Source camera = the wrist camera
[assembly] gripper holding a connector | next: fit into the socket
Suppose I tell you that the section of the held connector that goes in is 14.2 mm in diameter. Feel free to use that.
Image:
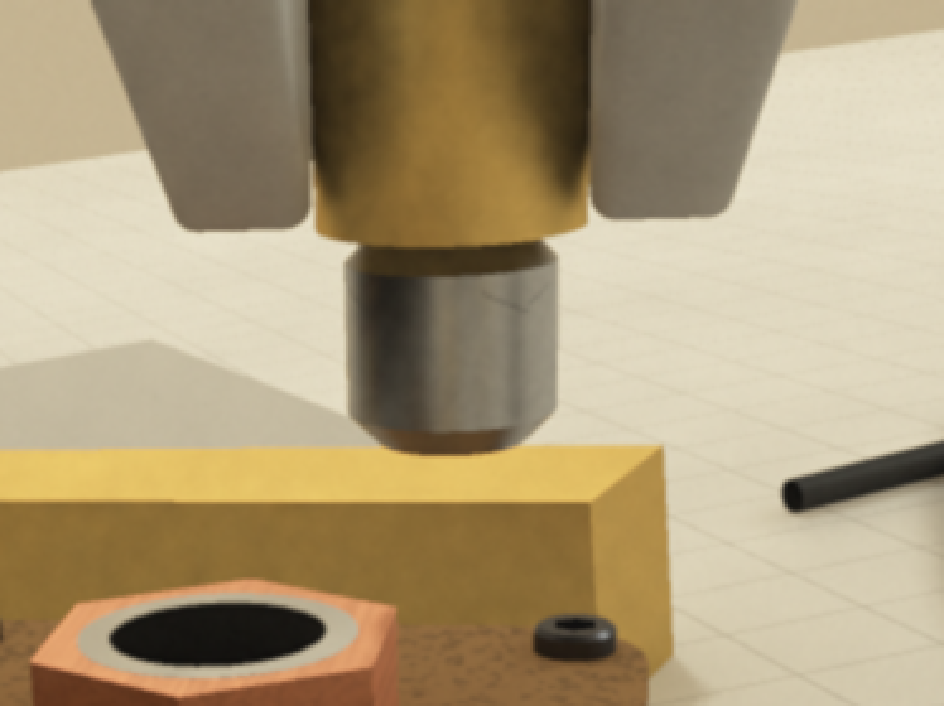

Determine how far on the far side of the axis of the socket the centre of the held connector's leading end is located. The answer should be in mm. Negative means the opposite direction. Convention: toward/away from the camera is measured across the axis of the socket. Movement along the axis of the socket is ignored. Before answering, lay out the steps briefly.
Tip at [452, 439], socket at [217, 633]
Gap along the axis ≈ 10.1 mm
Pushed straight in, it lands at [453, 583]
Its miss has a component of 42.2 px away from the camera
Scale that way ≈ 4.28 px/mm
Offset = 42.2 / 4.28 = 9.9 mm
=> 9.9
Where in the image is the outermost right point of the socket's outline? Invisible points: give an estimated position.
[326, 630]
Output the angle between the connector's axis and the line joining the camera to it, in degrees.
77 deg
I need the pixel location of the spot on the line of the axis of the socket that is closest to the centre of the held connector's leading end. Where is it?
[209, 483]
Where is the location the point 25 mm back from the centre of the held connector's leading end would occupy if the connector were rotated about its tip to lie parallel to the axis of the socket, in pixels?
[449, 45]
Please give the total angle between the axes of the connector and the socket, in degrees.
0 deg
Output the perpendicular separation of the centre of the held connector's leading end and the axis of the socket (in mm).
18.8 mm
